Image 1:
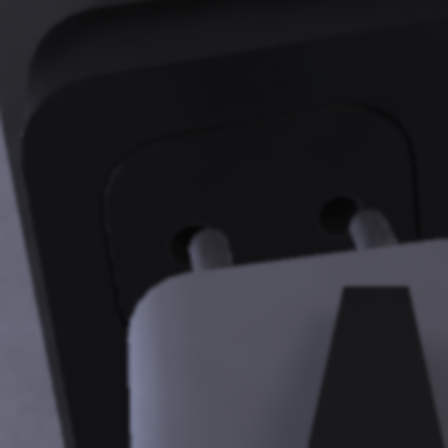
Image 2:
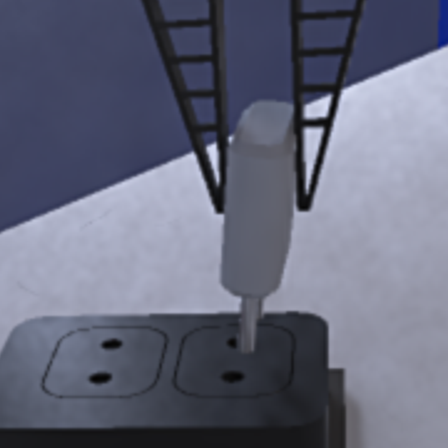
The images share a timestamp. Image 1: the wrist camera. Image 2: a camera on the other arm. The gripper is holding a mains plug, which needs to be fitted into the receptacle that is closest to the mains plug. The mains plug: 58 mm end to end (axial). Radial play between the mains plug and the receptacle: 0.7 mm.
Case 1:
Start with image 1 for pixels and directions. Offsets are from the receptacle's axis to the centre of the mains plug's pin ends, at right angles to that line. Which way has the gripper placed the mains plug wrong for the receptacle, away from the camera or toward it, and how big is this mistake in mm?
Toward the camera, 4.3 mm.
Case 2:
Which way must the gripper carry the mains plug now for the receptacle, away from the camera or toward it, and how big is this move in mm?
Away from the camera, 4.3 mm.
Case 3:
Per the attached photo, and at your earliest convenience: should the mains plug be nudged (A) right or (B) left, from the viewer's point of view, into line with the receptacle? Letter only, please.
B
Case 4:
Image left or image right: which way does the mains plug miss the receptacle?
Image right
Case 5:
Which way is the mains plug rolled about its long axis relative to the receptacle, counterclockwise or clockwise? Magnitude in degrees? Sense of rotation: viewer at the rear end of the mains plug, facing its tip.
clockwise, 4°
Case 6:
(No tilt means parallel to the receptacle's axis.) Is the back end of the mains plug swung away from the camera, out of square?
No
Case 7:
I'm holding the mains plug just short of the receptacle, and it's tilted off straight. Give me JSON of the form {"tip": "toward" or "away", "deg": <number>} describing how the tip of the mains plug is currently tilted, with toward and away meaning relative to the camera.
{"tip": "away", "deg": 7}
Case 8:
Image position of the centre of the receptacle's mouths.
[267, 231]
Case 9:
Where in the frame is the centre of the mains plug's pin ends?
[289, 234]
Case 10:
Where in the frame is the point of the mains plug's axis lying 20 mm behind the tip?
[317, 319]
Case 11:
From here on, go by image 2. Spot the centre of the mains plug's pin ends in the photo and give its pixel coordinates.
[250, 333]
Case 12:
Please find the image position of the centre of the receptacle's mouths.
[235, 359]
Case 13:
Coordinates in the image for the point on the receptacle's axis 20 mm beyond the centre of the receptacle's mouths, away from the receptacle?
[231, 292]
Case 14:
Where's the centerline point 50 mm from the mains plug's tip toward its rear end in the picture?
[265, 153]
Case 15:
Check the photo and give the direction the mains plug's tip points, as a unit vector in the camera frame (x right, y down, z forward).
[-0.04, 0.84, 0.54]
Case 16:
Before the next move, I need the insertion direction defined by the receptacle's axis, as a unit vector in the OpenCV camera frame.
[0.07, 0.84, 0.53]
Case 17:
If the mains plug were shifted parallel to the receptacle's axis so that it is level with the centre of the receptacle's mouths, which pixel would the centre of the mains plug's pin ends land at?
[251, 362]
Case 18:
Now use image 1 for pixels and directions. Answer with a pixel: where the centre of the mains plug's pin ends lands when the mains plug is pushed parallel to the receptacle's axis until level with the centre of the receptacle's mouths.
[278, 197]
